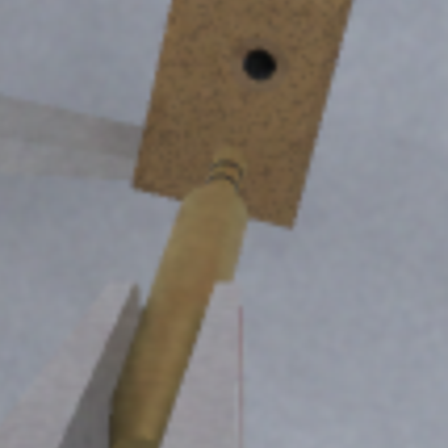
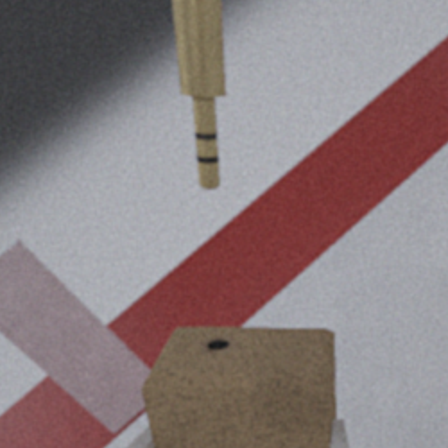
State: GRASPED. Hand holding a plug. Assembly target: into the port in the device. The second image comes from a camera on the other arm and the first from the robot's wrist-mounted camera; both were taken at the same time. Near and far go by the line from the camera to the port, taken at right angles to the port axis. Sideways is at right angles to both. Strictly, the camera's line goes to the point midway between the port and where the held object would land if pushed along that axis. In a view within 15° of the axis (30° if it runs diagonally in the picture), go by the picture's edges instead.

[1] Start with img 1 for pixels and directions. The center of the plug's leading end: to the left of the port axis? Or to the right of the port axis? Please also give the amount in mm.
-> Right, 0.8 mm
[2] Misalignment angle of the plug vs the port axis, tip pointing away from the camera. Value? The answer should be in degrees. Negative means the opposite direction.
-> -3
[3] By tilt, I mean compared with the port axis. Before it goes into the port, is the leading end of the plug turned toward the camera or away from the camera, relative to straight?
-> toward
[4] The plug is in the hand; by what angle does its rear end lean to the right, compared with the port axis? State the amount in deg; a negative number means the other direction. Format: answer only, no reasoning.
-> 1
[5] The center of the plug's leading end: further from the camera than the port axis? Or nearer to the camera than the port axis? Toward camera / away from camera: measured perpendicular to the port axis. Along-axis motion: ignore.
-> Further
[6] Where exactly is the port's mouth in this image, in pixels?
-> (259, 64)
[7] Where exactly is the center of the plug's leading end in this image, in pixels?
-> (230, 159)
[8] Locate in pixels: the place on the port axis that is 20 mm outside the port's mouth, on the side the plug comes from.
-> (240, 115)
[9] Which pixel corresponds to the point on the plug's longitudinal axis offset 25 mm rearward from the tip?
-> (197, 267)
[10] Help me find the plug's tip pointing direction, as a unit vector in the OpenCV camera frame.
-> [-0.01, -0.43, 0.90]
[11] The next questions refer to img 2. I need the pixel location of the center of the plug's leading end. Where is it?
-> (209, 187)
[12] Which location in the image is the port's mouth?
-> (218, 345)
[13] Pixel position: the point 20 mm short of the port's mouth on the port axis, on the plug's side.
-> (204, 242)
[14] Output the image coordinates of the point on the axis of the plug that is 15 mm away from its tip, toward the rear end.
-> (203, 87)
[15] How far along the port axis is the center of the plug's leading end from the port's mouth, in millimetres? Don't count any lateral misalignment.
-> 29.1 mm
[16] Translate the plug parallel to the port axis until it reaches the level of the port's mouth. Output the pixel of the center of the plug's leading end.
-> (229, 343)
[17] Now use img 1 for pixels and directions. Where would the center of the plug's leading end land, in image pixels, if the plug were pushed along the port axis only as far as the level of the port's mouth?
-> (260, 80)
